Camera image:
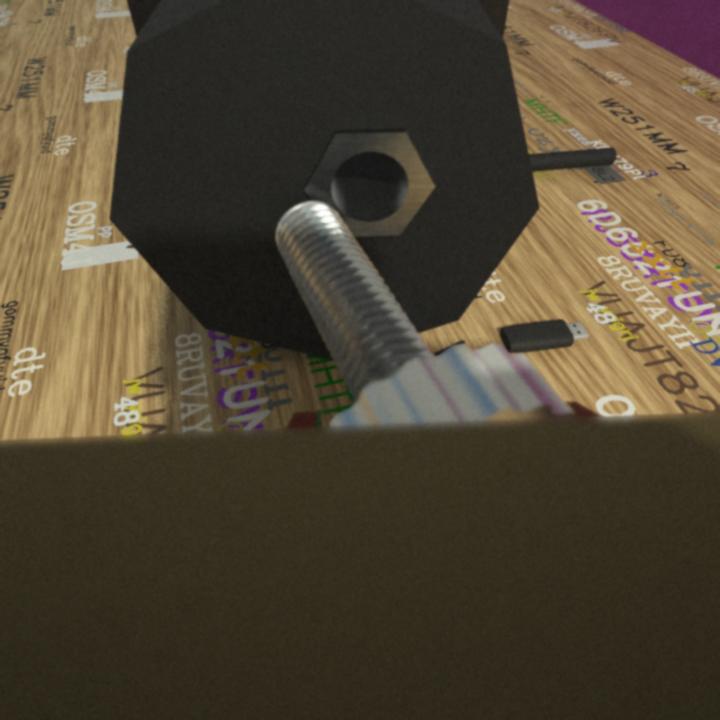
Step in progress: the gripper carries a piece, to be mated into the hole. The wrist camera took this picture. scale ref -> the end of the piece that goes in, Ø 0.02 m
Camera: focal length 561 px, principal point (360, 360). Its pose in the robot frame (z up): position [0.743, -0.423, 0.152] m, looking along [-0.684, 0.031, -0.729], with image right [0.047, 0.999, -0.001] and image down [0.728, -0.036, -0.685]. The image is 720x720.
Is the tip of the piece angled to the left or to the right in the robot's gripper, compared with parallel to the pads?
Left
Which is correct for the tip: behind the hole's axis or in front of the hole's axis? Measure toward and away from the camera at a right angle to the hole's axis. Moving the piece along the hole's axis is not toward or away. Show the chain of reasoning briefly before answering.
Tip at (307, 231), hole at (370, 188)
Gap along the axis ≈ 3.0 mm
Pushed straight in, it lands at (308, 225)
Its miss has a component of 35.0 px away from the viewer
Scale that way ≈ 3.13 px/mm
Offset = 35.0 / 3.13 = 11.2 mm
Answer: Behind
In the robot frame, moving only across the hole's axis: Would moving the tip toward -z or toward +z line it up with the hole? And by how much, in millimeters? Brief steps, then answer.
Move to the right ≈ 17.9 mm, along [0.00, 1.00, 0.00]
Move away from the viewer ≈ -11.2 mm, along [0.00, 0.00, -1.00]
z: 17.9 × 0.0 + -11.2 × -1.0 = 11.2 mm
Answer: +z, 11.2 mm
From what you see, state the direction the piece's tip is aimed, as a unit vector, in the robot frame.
[-0.95, -0.32, -0.03]
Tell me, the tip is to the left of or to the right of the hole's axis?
Left
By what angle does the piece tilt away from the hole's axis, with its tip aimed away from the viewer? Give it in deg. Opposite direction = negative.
2
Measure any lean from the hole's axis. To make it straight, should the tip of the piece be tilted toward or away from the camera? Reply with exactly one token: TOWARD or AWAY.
TOWARD
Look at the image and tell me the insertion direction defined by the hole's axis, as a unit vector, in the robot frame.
[-1.00, 0.00, 0.00]
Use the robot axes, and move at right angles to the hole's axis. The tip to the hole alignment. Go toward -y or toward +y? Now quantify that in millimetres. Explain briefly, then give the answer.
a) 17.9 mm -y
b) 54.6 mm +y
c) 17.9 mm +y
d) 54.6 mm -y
Move to the right ≈ 17.9 mm, along [0.00, 1.00, 0.00]
Move away from the viewer ≈ -11.2 mm, along [0.00, 0.00, -1.00]
y: 17.9 × 1.0 + -11.2 × 0.0 = 17.9 mm
Answer: c
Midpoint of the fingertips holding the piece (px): (435, 419)
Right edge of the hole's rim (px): (408, 187)
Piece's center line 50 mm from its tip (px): (373, 343)
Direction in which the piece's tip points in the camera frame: [-0.36, -0.66, 0.66]
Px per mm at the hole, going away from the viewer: 3.3
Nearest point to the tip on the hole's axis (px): (370, 194)
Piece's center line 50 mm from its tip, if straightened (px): (304, 358)
